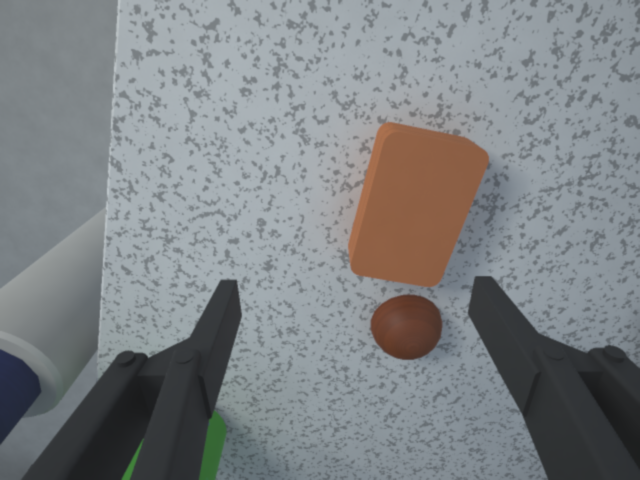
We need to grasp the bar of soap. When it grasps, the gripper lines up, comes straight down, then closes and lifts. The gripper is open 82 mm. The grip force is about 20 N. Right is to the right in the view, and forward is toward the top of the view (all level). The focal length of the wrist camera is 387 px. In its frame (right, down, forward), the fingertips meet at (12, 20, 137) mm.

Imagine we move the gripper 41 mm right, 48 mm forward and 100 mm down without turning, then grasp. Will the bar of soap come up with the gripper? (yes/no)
no

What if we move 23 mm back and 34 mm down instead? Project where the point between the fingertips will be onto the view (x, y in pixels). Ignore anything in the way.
(347, 294)

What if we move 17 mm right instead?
(403, 297)

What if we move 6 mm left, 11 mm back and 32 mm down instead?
(334, 275)

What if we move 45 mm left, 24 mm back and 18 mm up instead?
(224, 385)

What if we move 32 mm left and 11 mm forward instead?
(262, 269)

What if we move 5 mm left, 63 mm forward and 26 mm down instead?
(342, 101)

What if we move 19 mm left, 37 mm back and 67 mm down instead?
(309, 279)

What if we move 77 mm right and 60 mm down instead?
(502, 226)
